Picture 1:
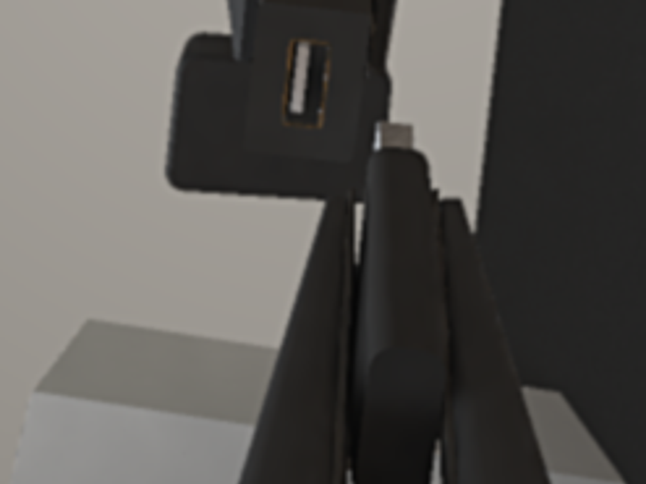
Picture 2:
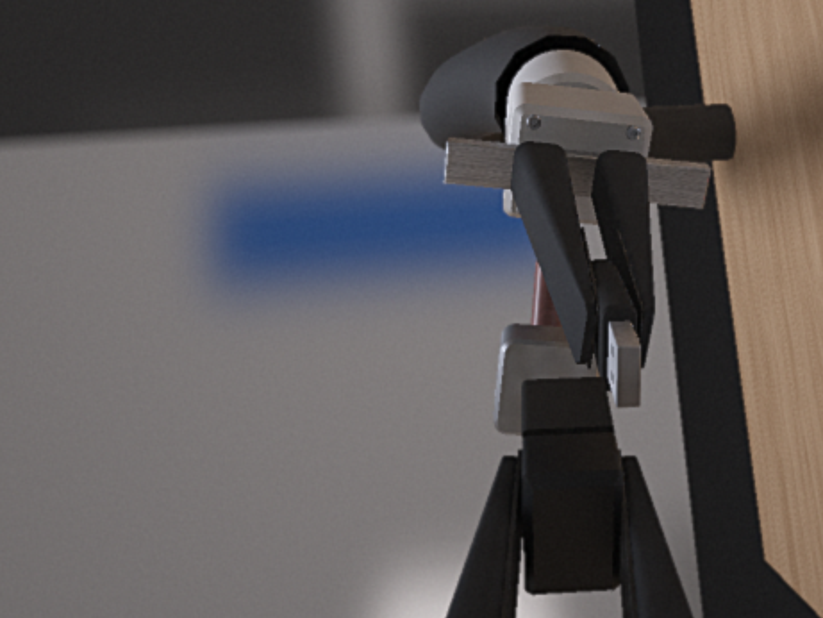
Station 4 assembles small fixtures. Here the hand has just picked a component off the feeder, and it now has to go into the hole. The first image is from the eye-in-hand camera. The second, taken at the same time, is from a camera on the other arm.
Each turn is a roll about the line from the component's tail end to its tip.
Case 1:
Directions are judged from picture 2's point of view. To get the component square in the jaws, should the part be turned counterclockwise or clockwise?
clockwise

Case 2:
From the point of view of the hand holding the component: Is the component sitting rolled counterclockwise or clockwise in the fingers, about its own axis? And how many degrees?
6.9° clockwise
